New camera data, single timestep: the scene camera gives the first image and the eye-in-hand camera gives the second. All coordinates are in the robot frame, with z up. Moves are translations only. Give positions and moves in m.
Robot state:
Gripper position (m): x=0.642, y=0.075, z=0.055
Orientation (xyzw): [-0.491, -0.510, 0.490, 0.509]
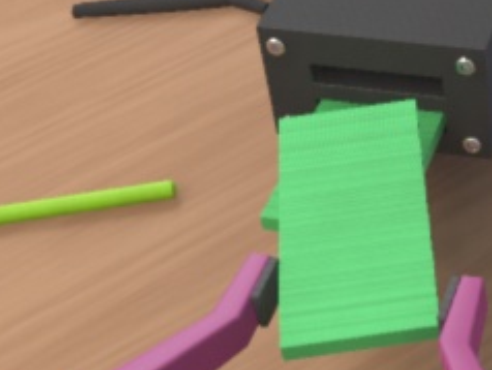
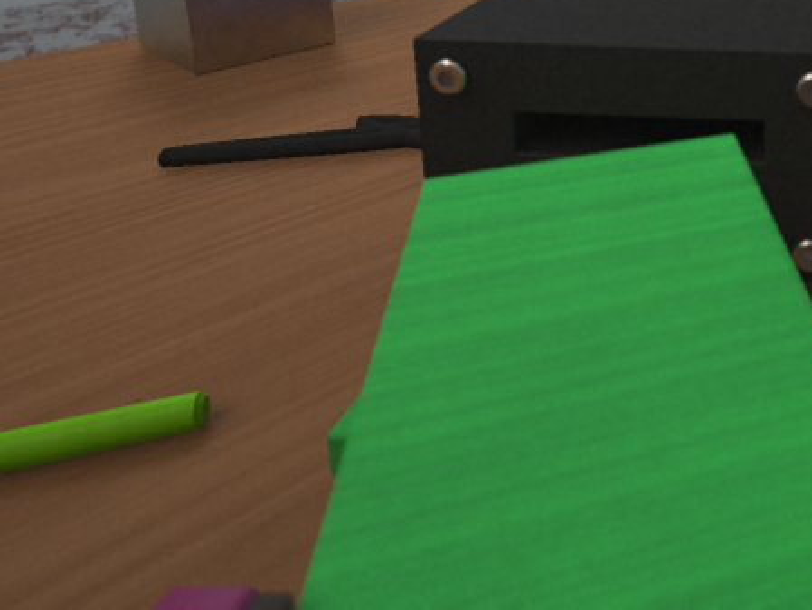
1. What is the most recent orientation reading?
[-0.491, -0.510, 0.490, 0.509]
